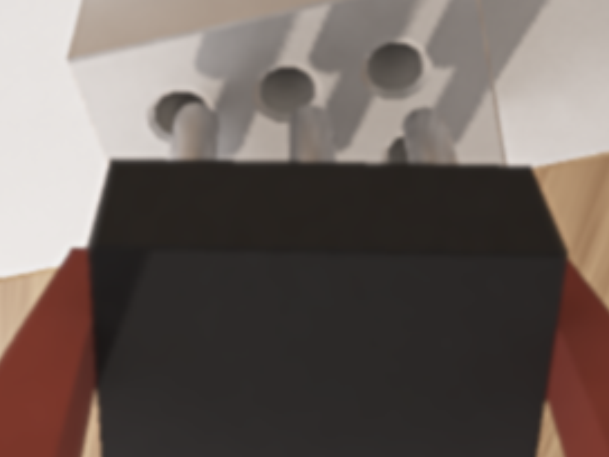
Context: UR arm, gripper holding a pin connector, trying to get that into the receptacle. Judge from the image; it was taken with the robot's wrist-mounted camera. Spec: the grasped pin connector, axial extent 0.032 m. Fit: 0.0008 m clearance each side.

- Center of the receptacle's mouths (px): (299, 138)
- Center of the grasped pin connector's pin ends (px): (308, 173)
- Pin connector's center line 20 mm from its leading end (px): (315, 288)
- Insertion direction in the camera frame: [-0.01, -0.49, 0.87]
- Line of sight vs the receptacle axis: 35.0°
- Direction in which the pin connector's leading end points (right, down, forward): [0.02, -0.40, 0.91]
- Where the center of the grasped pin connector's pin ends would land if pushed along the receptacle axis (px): (305, 146)

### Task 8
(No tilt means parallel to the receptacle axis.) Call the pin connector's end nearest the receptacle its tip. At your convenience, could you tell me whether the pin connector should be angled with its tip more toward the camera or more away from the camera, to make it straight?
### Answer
Toward

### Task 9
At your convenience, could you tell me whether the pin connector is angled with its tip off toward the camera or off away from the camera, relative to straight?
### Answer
Away

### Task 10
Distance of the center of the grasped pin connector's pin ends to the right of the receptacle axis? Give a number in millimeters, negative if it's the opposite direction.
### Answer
0.5

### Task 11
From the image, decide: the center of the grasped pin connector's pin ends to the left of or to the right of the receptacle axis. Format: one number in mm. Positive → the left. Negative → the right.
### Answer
-0.5

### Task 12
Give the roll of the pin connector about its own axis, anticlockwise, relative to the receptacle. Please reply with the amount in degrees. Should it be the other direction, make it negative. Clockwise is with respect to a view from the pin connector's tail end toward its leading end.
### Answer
-14.5

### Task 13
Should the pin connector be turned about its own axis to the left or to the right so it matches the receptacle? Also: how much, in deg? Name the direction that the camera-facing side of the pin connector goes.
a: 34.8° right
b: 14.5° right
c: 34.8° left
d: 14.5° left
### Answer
d

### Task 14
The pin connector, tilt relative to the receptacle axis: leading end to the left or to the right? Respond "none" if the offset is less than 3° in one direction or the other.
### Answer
none

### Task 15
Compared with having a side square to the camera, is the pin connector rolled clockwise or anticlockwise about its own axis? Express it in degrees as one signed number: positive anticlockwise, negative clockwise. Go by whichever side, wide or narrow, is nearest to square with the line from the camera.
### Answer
-4.8

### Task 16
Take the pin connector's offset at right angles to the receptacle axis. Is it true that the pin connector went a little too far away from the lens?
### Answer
Yes

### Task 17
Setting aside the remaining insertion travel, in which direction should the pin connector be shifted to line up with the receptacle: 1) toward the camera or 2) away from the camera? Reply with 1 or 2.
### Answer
1
